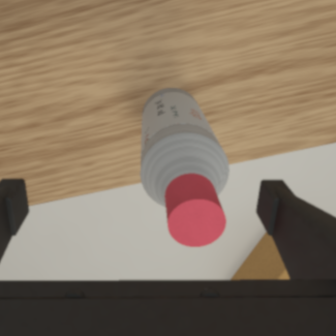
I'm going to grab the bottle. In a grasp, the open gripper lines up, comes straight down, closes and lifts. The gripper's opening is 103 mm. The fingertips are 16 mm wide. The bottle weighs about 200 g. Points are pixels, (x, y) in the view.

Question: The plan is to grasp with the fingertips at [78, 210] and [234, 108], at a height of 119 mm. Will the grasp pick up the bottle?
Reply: No
